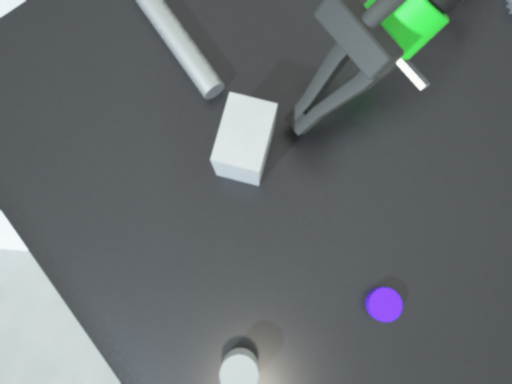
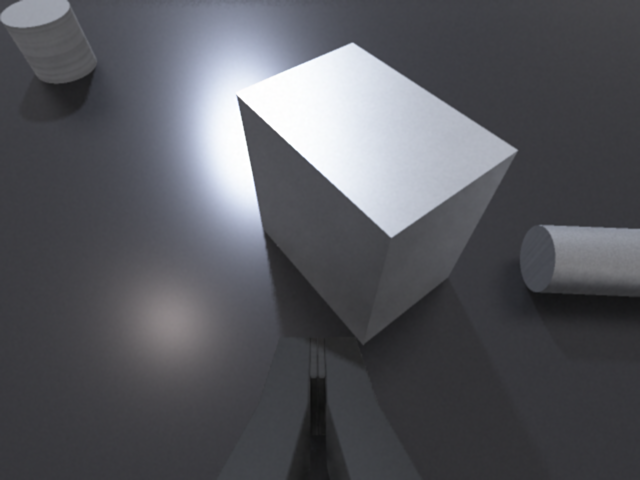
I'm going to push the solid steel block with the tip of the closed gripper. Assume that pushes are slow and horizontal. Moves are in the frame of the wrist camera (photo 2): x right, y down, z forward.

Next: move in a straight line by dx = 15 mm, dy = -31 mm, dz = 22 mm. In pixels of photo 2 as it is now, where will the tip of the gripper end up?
(359, 256)

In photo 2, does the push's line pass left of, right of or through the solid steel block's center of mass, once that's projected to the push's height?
Right of it

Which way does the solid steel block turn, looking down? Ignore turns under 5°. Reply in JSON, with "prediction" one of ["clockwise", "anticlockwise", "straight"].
{"prediction": "anticlockwise"}
